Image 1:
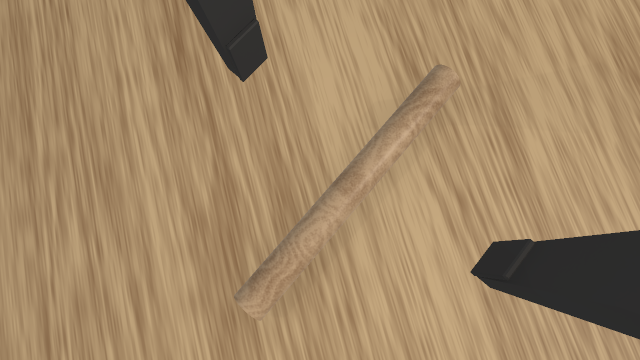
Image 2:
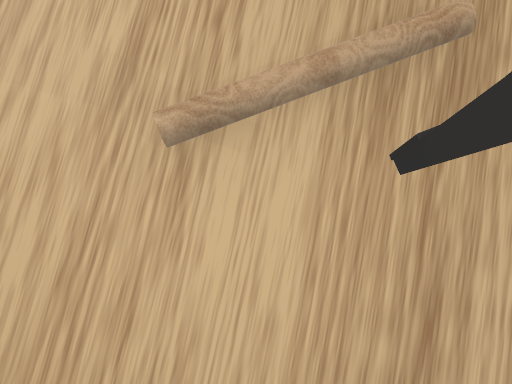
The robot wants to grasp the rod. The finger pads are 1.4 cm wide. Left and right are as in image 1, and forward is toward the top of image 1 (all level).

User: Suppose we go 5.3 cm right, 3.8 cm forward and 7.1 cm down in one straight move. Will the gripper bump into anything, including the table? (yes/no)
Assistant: yes
